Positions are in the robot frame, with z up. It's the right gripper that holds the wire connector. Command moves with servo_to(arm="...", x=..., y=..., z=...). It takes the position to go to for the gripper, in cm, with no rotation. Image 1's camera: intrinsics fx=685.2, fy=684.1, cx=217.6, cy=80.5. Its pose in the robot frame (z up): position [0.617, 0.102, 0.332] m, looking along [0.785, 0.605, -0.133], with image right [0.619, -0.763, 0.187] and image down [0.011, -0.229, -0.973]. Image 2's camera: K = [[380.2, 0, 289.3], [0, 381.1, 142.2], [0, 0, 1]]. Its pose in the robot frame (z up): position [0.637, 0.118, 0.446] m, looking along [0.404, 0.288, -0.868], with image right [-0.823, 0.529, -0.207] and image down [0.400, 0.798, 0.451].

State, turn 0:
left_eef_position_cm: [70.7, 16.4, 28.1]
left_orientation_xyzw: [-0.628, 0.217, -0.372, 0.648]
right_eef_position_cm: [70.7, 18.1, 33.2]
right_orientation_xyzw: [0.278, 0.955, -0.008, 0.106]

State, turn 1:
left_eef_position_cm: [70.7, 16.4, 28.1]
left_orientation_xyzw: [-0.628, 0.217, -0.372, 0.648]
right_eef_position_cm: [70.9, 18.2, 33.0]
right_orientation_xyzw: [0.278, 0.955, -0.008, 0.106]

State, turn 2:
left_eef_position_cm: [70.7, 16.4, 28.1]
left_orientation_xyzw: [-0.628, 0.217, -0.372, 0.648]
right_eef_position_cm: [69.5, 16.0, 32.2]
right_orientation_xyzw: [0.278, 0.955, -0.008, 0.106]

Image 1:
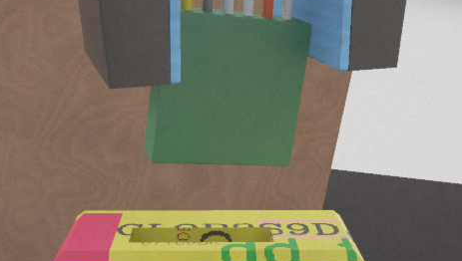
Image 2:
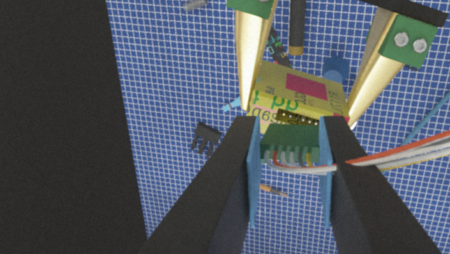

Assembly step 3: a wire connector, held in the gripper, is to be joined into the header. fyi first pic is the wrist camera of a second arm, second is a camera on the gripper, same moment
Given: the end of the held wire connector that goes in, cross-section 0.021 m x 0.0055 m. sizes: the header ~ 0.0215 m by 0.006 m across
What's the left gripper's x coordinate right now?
70.7 cm

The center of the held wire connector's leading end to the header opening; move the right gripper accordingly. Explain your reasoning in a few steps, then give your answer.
Now at [69.5, 16.0, 32.2]
Move by [0.1, 0.1, -1.2]
x: 69.5 + 0.1 = 69.6
y: 16.0 + 0.1 = 16.1
z: 32.2 - 1.2 = 31.0
Final answer: servo_to(arm="right", x=69.6, y=16.1, z=31.0)
